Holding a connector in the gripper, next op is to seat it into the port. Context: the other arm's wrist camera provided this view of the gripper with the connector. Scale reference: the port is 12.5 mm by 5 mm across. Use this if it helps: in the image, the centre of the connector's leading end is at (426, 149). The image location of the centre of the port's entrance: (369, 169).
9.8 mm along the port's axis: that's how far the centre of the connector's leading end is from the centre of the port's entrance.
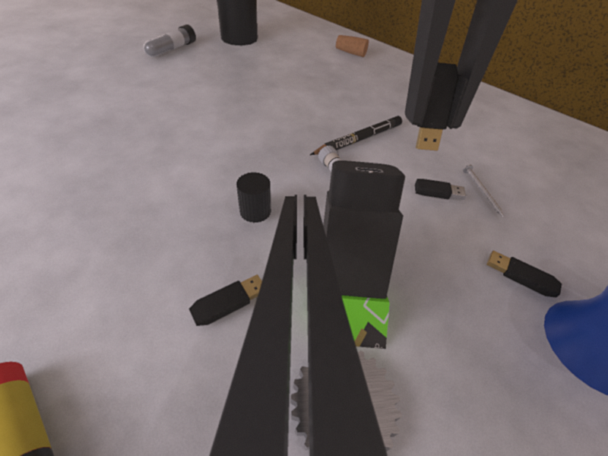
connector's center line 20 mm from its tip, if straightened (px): (434, 113)
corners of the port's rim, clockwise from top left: (356, 167), (380, 169), (382, 172), (357, 169)
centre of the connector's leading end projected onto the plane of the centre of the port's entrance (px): (422, 166)
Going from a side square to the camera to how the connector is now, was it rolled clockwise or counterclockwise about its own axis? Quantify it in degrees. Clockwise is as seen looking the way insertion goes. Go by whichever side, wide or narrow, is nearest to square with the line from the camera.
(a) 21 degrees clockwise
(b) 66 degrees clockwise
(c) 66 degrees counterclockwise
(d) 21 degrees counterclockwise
d
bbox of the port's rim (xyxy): [356, 167, 382, 172]
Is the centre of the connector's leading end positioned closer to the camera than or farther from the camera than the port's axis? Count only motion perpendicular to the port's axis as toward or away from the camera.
farther
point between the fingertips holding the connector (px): (430, 123)
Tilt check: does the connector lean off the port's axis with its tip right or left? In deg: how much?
0 degrees
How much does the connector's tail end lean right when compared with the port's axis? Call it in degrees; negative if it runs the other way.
0
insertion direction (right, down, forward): [-0.08, 0.92, 0.38]
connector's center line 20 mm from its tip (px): (434, 113)
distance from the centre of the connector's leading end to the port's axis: 43 mm
